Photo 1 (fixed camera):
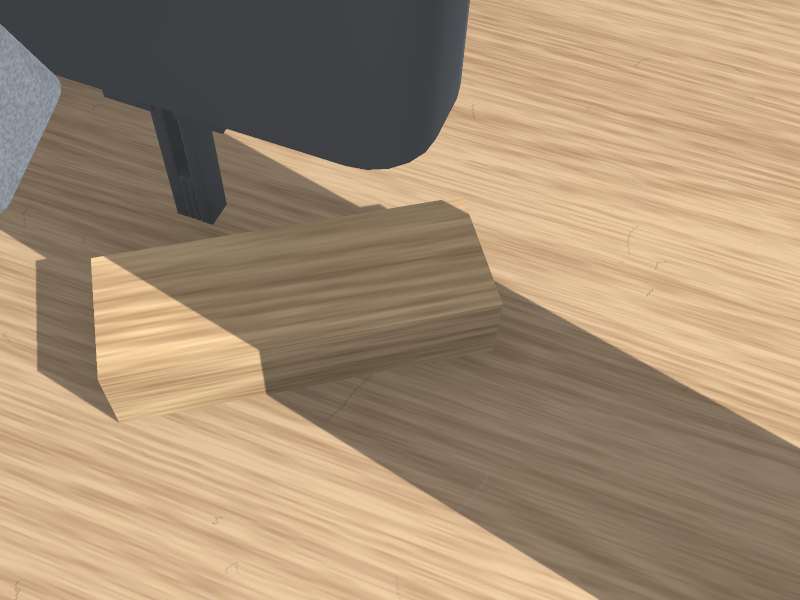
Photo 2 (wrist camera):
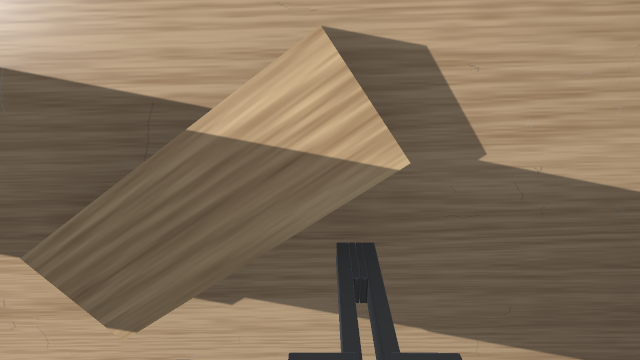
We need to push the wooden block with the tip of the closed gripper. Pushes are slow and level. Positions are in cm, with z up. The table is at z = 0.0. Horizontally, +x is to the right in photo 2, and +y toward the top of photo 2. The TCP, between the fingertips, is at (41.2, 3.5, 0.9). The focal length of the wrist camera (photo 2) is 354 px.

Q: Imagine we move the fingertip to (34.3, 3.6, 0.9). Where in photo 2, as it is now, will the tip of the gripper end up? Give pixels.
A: (139, 250)

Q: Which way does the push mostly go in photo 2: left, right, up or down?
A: left

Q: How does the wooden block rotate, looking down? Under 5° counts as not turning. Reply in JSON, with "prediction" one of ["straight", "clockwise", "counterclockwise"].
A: {"prediction": "clockwise"}

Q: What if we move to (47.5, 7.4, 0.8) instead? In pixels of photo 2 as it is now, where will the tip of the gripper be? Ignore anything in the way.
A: (588, 135)

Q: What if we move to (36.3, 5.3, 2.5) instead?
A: (173, 229)

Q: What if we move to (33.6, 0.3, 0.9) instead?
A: (140, 328)
